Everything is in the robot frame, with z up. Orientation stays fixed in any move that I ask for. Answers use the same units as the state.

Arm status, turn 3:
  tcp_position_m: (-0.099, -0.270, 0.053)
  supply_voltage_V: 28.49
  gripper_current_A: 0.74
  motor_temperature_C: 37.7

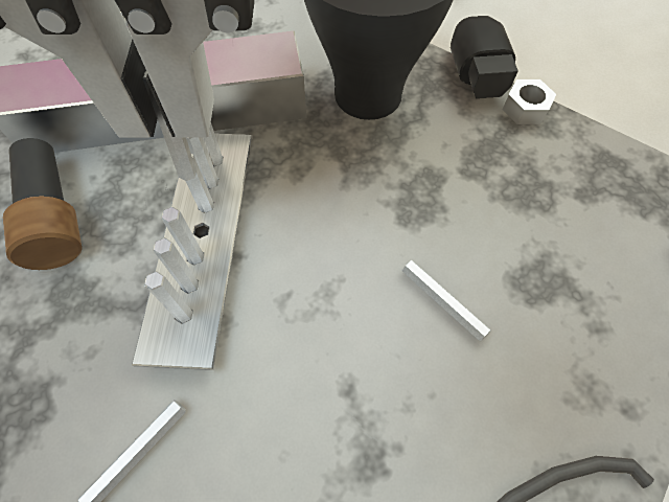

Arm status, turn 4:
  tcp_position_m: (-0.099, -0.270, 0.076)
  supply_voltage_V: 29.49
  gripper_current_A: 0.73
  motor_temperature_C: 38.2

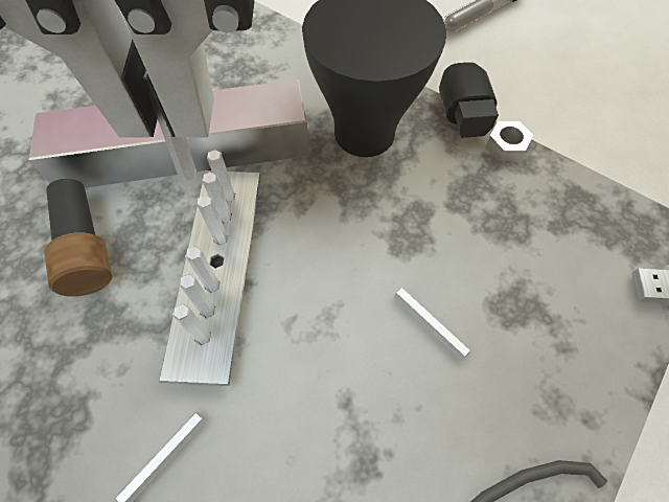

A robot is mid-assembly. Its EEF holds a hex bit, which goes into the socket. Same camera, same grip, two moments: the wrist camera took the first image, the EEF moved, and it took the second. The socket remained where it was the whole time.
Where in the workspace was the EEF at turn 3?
(-0.099, -0.270, 0.053)

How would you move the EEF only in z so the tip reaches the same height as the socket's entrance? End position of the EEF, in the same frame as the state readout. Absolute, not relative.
(-0.099, -0.270, 0.027)

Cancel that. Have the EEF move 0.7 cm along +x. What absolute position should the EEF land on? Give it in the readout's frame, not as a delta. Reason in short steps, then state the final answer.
Now at (-0.099, -0.270, 0.076)
Move by (0.007, 0.000, 0.000)
x: -0.099 + 0.007 = -0.092
y: -0.270 + 0.000 = -0.270
z: 0.076 + 0.000 = 0.076
So: (-0.092, -0.270, 0.076)
